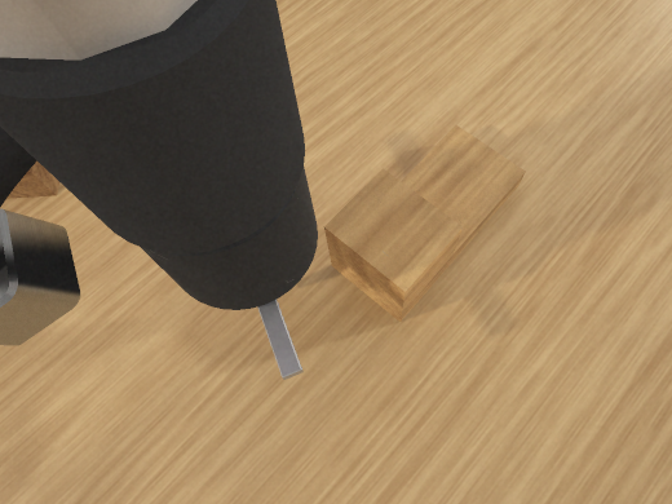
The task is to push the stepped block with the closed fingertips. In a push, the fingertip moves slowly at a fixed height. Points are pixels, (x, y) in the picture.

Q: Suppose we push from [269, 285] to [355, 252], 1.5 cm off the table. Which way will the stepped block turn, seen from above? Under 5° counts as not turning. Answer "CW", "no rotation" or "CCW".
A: no rotation
